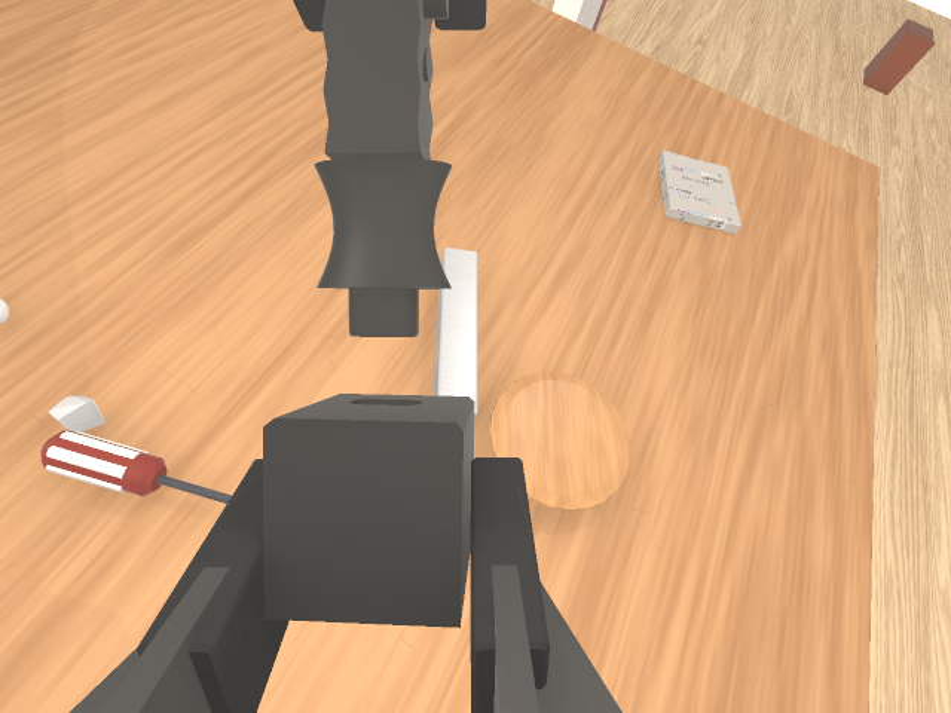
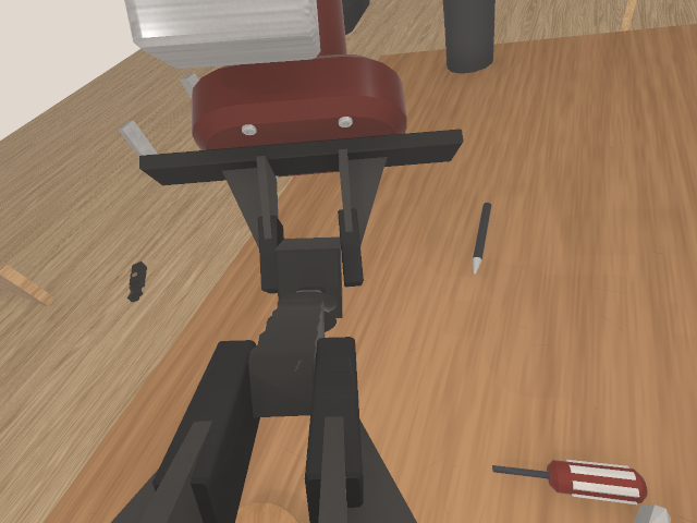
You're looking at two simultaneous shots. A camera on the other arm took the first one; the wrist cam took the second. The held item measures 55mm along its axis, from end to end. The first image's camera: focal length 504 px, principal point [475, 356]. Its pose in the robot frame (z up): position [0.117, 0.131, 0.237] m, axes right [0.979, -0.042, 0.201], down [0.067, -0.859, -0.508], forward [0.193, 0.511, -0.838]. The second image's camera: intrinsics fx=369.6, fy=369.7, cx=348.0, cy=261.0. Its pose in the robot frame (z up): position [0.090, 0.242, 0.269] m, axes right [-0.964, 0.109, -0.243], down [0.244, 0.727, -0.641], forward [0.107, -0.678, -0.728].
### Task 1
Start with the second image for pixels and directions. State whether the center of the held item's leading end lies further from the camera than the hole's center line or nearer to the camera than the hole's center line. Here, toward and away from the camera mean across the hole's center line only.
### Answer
Nearer
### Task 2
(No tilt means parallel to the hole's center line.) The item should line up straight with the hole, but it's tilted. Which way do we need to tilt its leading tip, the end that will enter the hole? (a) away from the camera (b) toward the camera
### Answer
b
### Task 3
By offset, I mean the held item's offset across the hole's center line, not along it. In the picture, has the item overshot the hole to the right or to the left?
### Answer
It has overshot to the left.
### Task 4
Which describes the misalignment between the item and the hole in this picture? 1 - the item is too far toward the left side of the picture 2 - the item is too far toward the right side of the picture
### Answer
1
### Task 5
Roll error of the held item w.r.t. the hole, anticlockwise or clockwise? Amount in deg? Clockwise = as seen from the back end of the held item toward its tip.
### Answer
0 deg
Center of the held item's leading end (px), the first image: [384, 336]
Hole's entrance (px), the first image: [386, 402]
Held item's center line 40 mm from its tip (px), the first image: [381, 23]
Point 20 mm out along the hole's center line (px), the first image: [388, 258]
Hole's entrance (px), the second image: [312, 294]
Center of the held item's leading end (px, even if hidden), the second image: [309, 297]
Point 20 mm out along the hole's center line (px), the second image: [306, 317]
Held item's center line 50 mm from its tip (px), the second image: [286, 374]
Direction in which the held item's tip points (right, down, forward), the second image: [-0.02, -0.19, 0.98]
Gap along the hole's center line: 9.3 mm
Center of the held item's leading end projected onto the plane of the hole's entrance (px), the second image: [311, 288]
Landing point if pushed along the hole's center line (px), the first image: [383, 404]
